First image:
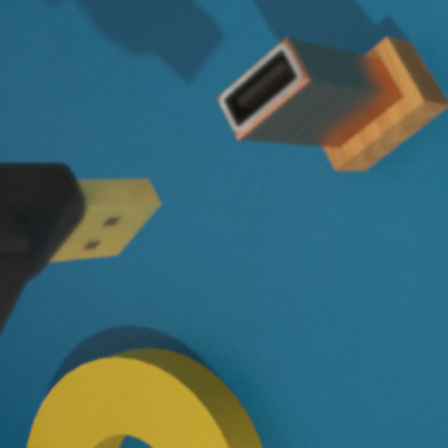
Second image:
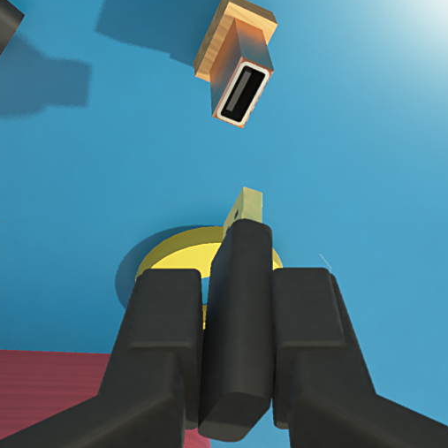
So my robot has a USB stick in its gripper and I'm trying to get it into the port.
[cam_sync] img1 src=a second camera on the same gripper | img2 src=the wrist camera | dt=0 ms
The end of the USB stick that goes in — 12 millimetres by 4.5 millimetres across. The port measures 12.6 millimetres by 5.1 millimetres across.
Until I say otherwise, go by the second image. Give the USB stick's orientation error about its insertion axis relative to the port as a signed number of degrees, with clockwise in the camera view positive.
-4°

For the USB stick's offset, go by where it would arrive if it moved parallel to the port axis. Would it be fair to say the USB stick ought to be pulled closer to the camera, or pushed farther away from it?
pulled

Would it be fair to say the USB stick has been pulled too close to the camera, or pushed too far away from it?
pushed

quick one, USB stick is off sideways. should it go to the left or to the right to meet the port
to the right

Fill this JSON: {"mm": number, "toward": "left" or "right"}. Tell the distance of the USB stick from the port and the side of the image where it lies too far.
{"mm": 3.2, "toward": "left"}

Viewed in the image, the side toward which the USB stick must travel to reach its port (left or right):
Right

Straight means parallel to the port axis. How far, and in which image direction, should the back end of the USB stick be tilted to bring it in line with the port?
6° to the right

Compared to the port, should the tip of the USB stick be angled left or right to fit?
Left.

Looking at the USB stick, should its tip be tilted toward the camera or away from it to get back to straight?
away

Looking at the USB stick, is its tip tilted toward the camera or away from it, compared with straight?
toward

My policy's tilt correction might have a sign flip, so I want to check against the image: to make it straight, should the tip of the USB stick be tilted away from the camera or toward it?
The tip should be tilted away from the camera.

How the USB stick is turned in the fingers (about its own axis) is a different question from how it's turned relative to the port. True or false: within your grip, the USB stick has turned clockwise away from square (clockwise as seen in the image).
True
